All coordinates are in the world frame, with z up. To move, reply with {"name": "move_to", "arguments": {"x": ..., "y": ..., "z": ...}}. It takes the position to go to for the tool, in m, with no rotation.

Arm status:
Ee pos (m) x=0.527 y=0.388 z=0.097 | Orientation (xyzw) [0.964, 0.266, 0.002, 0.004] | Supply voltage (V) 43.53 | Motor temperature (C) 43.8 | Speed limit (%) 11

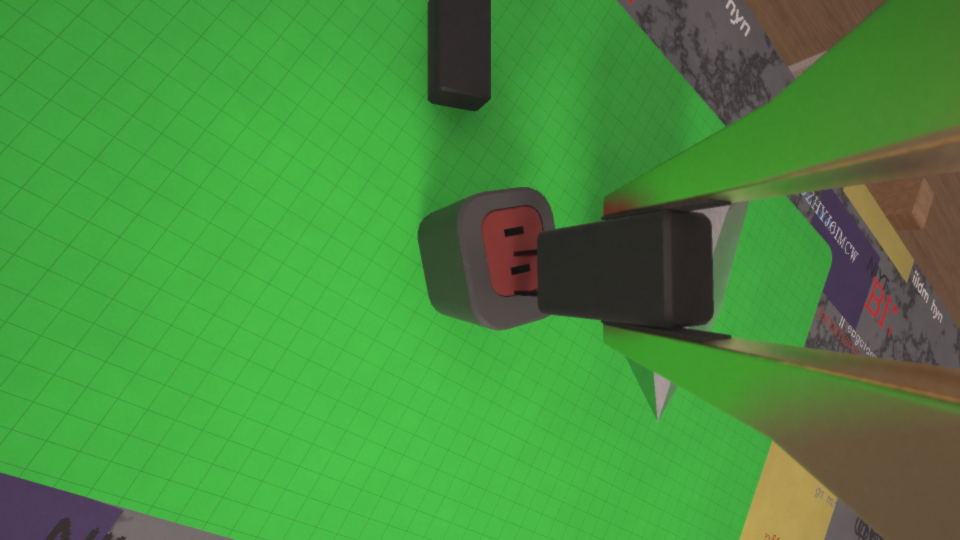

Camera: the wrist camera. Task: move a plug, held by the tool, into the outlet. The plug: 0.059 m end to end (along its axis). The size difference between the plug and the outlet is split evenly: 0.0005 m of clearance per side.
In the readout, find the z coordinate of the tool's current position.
0.097

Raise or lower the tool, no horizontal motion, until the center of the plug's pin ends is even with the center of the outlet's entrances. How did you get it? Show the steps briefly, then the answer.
Now at x=0.527 y=0.388 z=0.097
Move by x=0.000 y=0.000 z=-0.001
x: 0.527 + 0.000 = 0.527
y: 0.388 + 0.000 = 0.388
z: 0.097 - 0.001 = 0.096
=> {"name": "move_to", "arguments": {"x": 0.527, "y": 0.388, "z": 0.096}}

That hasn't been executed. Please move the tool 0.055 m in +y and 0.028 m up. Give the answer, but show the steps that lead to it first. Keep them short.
Now at x=0.527 y=0.388 z=0.097
Move by x=0.000 y=0.055 z=0.028
x: 0.527 + 0.000 = 0.527
y: 0.388 + 0.055 = 0.443
z: 0.097 + 0.028 = 0.125
=> {"name": "move_to", "arguments": {"x": 0.527, "y": 0.443, "z": 0.125}}
